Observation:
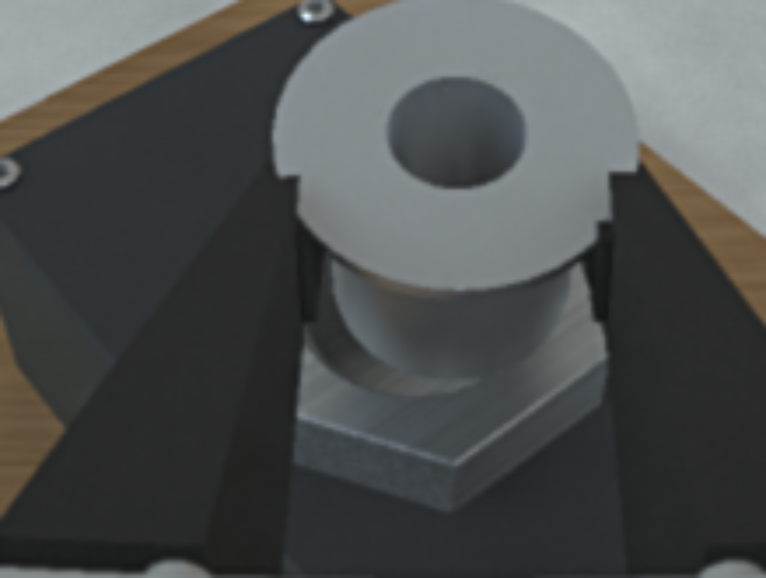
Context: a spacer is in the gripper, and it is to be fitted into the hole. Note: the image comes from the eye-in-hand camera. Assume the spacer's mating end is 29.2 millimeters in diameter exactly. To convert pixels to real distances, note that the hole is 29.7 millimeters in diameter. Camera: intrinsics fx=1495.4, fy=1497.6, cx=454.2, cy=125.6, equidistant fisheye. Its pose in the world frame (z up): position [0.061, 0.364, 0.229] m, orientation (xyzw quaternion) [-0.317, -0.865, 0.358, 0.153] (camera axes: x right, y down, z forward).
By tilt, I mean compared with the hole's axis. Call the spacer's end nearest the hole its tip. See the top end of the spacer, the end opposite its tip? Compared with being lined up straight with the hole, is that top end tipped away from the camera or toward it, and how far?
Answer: Toward the camera, 9 degrees.
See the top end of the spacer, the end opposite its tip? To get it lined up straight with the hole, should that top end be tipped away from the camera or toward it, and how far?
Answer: Away from the camera, 9 degrees.
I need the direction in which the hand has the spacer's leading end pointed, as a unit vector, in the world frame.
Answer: [-0.11, -0.10, -0.99]
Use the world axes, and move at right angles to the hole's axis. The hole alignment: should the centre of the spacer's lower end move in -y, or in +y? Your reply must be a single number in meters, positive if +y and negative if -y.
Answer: -0.0074
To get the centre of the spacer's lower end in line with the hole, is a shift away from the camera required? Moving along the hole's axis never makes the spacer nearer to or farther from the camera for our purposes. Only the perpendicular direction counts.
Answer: yes
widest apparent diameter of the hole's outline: 224 px
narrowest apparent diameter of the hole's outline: 173 px
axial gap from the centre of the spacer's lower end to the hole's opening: 0.0118 m
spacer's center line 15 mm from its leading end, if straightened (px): (456, 192)
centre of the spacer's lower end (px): (451, 275)
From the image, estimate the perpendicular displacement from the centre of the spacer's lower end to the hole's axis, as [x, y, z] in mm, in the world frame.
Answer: [-0.8, -7.4, 0.0]
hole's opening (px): (415, 296)
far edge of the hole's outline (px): (420, 214)
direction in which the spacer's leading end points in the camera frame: [-0.02, 0.60, 0.80]
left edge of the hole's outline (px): (304, 291)
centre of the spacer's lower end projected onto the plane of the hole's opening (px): (448, 334)
